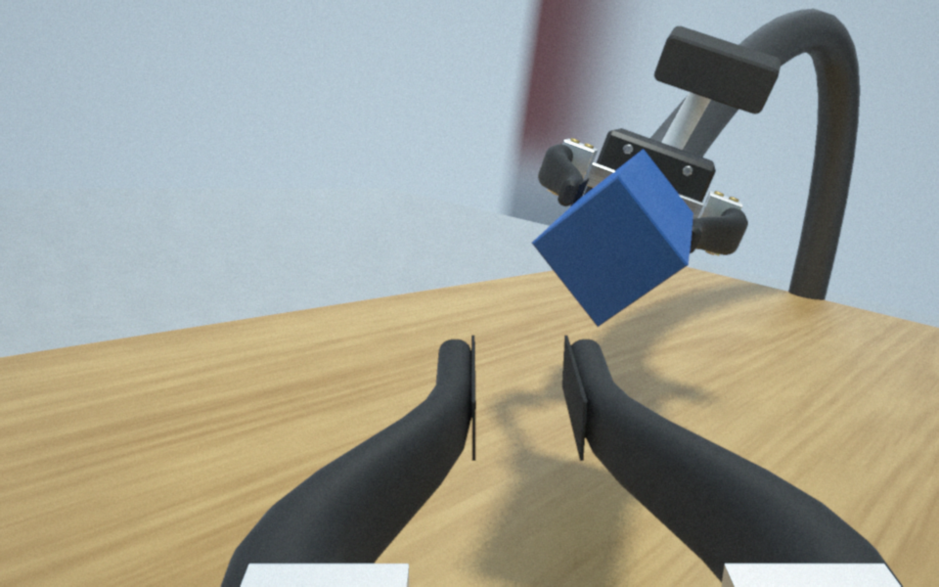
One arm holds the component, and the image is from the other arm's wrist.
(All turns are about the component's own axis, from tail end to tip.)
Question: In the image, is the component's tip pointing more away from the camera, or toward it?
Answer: toward

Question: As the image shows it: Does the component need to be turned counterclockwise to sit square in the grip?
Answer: yes

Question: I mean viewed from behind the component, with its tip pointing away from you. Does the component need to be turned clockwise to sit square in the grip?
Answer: yes
